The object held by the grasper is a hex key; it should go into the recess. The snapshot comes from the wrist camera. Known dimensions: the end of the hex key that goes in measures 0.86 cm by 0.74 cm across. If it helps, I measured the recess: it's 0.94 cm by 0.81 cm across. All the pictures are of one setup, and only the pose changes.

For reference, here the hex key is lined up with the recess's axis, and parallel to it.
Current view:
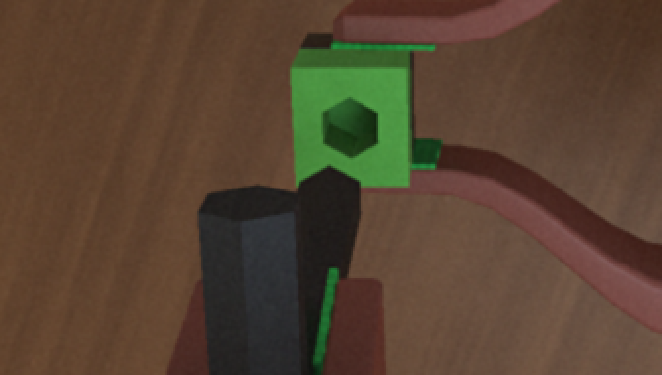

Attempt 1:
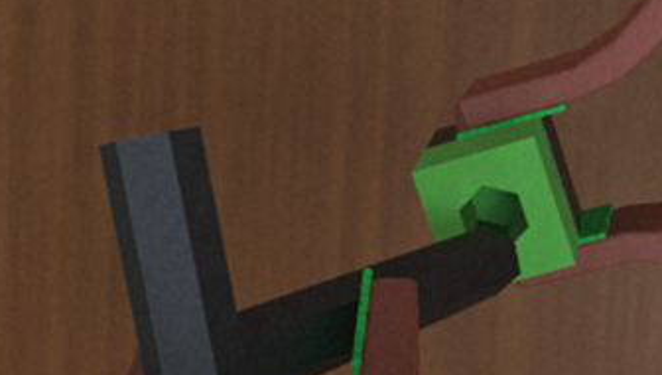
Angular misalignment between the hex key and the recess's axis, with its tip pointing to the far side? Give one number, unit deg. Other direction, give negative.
2
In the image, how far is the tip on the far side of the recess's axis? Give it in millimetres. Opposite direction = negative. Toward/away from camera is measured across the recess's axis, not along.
2.0
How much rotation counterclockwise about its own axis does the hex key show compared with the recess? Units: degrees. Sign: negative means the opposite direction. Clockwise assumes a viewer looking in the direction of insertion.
-4
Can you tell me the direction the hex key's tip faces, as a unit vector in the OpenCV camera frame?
[0.43, -0.11, 0.90]

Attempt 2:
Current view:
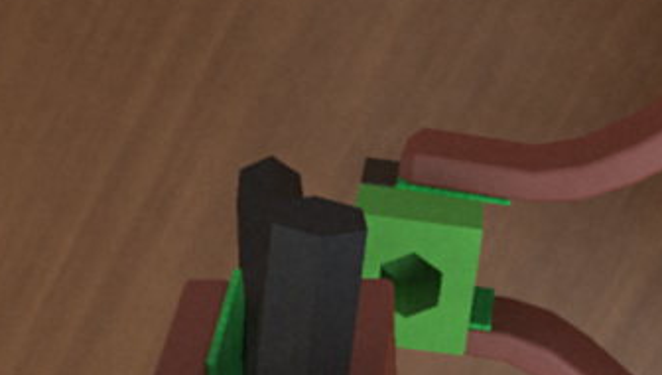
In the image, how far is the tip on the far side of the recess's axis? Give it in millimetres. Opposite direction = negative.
-9.7
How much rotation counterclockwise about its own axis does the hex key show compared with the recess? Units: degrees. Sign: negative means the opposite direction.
0
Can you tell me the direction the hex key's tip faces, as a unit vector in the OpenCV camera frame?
[-0.18, -0.35, 0.92]

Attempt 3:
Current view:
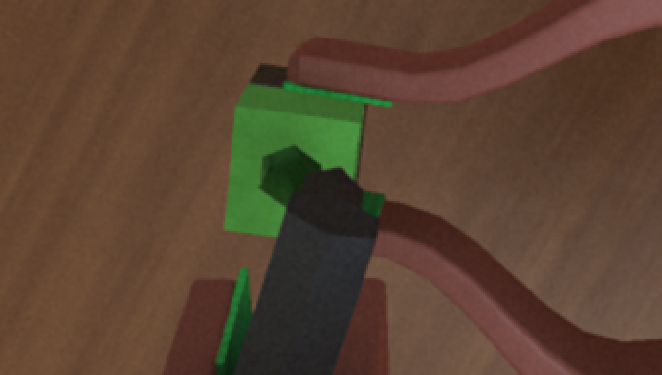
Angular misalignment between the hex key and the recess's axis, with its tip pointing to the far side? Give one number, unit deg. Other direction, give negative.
0
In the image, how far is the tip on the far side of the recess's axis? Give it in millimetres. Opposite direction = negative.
-4.9
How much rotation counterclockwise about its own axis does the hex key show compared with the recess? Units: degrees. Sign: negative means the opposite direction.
-10
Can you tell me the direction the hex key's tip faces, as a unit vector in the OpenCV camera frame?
[-0.01, -0.32, 0.95]

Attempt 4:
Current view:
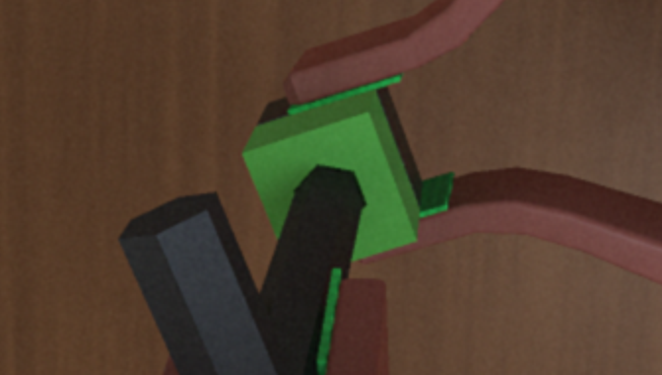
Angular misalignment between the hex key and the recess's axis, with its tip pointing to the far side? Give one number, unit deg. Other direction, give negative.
0
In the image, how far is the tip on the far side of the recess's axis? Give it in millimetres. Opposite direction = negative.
-0.2
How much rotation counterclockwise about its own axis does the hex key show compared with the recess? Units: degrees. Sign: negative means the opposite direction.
0
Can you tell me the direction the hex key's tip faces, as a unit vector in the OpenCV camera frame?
[-0.01, -0.32, 0.95]

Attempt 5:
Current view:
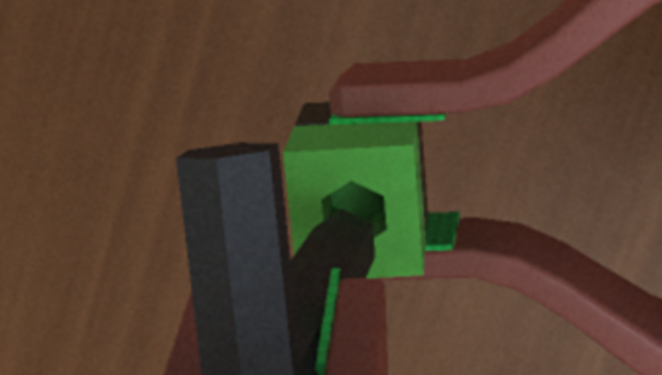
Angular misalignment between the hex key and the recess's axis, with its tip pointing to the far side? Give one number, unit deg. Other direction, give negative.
8
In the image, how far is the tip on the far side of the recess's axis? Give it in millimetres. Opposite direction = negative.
1.7
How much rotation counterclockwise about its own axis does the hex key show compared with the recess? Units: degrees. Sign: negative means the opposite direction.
1
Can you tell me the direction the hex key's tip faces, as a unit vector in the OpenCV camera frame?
[0.03, -0.17, 0.99]

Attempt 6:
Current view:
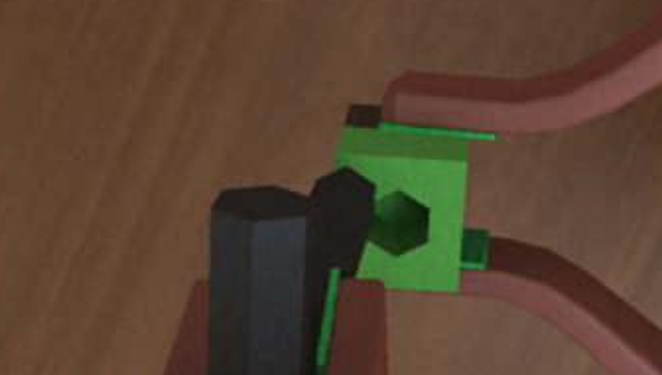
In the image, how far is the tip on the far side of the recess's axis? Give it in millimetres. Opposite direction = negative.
-3.4
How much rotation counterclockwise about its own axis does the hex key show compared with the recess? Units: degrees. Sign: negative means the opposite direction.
0
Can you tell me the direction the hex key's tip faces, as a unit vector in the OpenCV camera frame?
[0.03, -0.32, 0.95]

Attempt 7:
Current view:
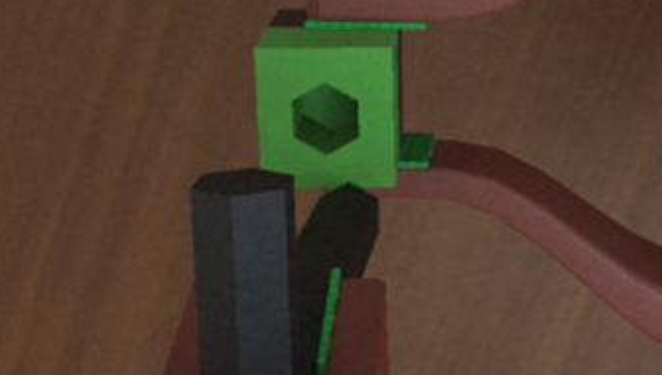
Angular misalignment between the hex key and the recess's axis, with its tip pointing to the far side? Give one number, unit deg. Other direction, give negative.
2
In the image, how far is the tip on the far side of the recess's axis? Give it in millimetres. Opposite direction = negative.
10.8
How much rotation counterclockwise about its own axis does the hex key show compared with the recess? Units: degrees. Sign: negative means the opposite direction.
0
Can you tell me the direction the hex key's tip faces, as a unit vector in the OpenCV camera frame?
[0.04, -0.26, 0.96]
